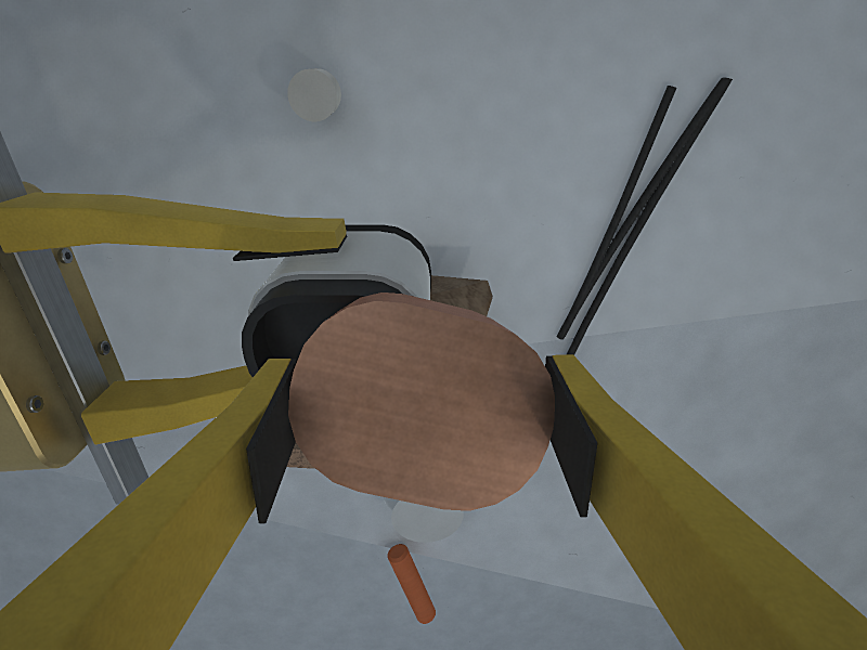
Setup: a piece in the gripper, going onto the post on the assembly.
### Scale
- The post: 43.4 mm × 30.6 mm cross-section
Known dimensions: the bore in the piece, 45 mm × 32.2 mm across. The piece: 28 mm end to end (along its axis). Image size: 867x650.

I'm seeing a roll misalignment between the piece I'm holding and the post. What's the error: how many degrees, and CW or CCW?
14.3° CW
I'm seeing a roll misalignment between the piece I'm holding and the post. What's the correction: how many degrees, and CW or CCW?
14.3° CCW
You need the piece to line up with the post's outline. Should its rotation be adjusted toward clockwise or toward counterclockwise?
It should be adjusted toward counterclockwise.
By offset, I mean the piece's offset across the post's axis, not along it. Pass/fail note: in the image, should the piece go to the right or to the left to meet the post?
To the left
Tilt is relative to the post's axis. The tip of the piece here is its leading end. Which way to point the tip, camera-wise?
Toward the camera.
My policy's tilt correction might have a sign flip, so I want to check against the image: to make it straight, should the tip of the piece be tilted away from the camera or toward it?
The tip should be tilted toward the camera.
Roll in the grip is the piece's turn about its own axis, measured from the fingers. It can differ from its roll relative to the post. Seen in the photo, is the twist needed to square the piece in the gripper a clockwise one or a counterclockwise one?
It's a counterclockwise twist.
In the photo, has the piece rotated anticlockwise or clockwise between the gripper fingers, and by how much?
It has rotated 14.3° clockwise between the fingers.
